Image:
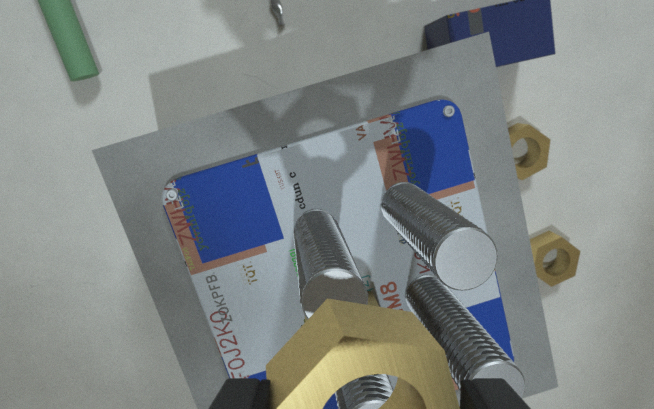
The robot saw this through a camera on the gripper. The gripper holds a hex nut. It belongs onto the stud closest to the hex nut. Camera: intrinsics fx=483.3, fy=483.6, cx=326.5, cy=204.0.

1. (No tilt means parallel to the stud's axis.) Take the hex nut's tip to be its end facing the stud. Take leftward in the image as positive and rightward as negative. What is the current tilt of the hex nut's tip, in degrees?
5°

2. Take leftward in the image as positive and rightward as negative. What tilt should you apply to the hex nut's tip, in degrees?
-5°
